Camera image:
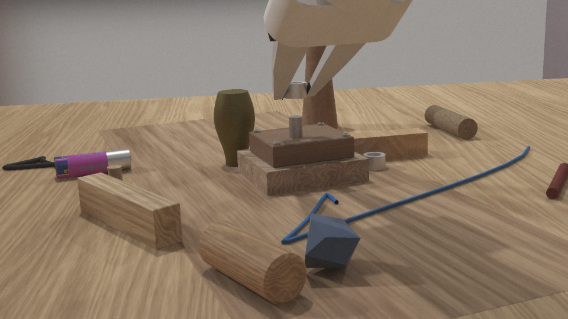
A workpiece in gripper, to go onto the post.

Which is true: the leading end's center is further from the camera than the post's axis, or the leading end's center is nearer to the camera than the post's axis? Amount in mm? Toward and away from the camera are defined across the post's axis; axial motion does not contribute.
Hard to tell from this view: somewhere between 7.0 mm nearer and 12.0 mm further. I'd look again from closer, or from another side.
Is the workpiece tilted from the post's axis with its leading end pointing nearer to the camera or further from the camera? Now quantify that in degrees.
Nearer, 2.7 deg
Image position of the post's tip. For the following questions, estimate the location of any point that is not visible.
(295, 116)
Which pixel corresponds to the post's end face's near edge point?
(295, 117)
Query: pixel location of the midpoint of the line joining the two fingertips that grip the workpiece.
(293, 96)
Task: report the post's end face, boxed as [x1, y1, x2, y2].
[288, 115, 302, 117]
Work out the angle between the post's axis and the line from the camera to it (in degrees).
78.8 deg
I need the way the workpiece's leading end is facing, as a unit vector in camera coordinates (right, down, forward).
[0.01, 0.98, 0.21]
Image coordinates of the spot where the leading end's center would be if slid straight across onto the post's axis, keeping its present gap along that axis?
(294, 97)
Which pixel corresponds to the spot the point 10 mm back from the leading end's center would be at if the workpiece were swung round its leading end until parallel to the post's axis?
(294, 86)
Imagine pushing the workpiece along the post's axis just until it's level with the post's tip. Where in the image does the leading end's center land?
(295, 116)
